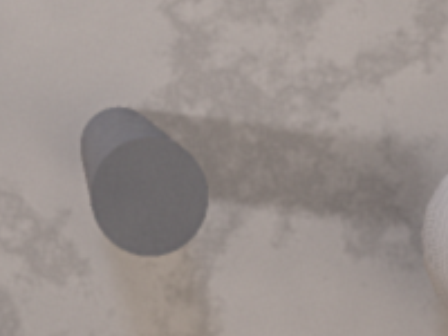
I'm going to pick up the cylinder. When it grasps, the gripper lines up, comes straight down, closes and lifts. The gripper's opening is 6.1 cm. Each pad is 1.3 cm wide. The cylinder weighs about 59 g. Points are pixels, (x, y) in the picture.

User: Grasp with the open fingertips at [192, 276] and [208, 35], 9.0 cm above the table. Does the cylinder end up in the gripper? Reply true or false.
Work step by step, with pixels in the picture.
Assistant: Way in: clear.
The fingers overlap it by 2.3 cm from their tips.
They only catch its edge, so the first finger pushes it aside.
Answer: false
